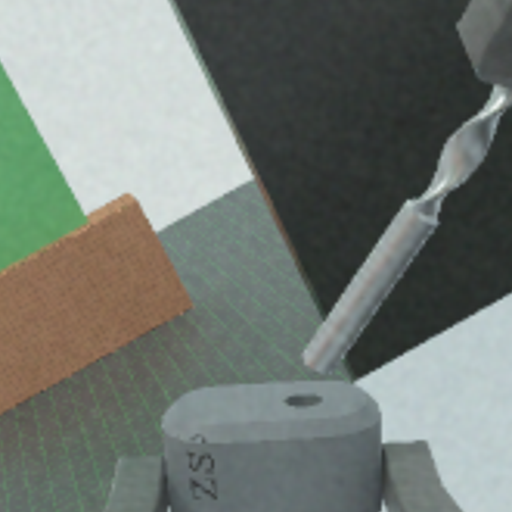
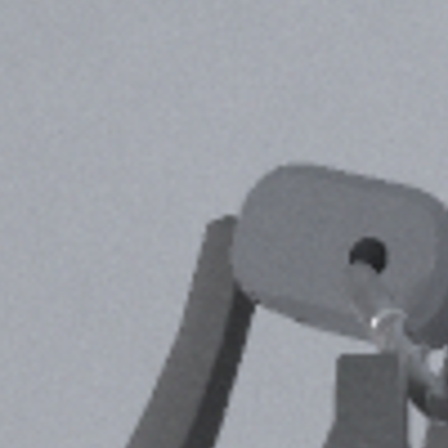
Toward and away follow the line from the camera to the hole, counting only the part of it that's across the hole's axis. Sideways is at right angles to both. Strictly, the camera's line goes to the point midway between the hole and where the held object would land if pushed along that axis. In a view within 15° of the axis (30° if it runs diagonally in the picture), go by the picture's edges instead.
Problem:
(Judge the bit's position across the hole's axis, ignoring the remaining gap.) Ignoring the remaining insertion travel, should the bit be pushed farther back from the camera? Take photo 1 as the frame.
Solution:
Yes.
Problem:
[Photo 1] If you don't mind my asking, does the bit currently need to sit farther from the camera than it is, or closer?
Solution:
farther
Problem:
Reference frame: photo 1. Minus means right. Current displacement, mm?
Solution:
-2.1 mm
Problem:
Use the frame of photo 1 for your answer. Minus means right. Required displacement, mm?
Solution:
2.1 mm
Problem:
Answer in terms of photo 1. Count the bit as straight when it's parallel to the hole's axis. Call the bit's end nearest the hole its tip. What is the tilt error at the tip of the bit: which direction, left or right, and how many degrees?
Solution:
Left, 33°
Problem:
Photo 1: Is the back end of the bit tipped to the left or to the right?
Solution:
right
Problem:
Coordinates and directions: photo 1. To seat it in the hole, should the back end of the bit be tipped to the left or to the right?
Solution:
left
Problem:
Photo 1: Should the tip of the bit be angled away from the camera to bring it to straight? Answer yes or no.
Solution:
no
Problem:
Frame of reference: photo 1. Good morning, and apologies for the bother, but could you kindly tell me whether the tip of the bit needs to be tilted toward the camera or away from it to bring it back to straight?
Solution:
Toward
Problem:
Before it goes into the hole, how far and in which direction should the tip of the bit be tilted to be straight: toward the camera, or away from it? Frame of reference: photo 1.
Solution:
16° toward the camera
